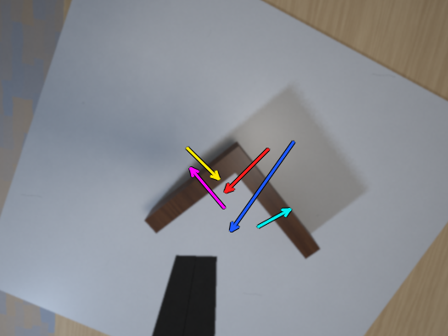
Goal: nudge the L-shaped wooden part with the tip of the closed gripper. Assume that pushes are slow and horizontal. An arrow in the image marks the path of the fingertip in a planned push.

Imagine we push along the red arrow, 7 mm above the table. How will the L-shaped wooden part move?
It slides, and turns counterclockwise by about 25° (seen from above).
